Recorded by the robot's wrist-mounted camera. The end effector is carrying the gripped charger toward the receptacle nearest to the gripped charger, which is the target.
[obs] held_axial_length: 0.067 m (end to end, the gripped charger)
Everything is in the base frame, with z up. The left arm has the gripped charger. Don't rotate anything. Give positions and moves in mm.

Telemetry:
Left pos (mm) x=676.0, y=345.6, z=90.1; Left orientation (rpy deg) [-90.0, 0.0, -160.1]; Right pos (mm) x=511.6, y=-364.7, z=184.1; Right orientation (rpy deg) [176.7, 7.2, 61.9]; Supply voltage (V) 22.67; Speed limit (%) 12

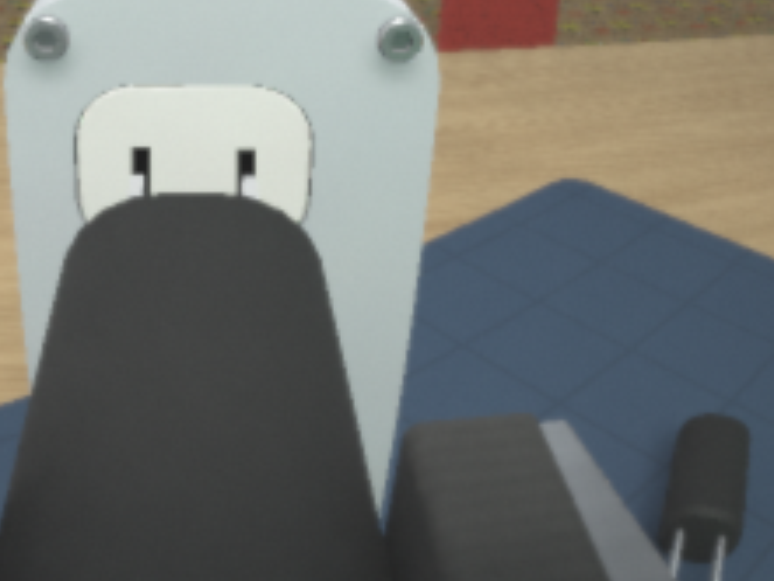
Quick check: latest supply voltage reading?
22.67 V

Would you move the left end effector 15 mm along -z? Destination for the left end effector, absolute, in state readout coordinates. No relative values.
x=676.0, y=345.6, z=75.1
